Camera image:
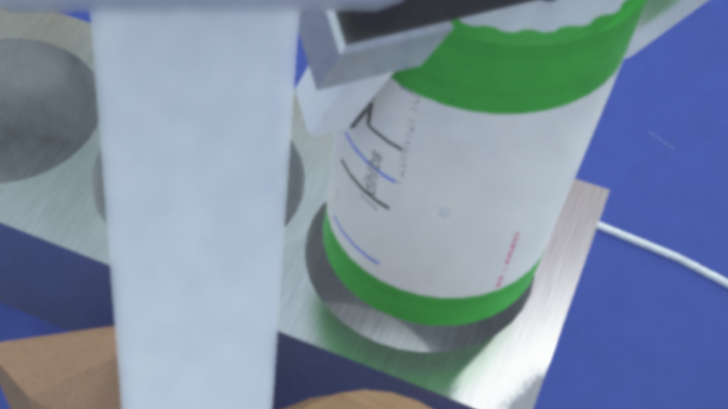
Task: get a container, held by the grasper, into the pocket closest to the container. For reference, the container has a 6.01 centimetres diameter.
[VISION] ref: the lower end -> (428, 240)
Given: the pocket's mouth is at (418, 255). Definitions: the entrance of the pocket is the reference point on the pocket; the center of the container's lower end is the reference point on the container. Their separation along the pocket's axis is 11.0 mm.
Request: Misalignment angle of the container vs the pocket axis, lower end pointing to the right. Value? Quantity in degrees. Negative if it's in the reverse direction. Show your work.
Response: Lower end at (428, 240)
50 mm back along its center line: (461, 116)
If it were straight, that would be at (461, 116)
The difference has a component of 0.0 px to the right
At about 4.18 px/mm, that's 0.0 / 4.18 = 0.0 mm
Its upper end leans asin(0.0 / 50) = 0° that way
Answer: 0

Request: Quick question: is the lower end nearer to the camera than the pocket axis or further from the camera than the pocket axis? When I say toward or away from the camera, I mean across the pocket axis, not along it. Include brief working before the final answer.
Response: Lower end at (428, 240), pocket at (418, 255)
Gap along the axis ≈ 11.0 mm
Pushed straight in, it lands at (422, 264)
Its miss has a component of 7.3 px nearer to the camera
Scale that way ≈ 2.7 px/mm
Offset = 7.3 / 2.7 = 2.7 mm
Answer: Nearer
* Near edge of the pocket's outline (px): (394, 347)
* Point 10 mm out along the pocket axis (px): (423, 234)
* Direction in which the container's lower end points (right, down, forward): [0.03, 0.57, 0.82]
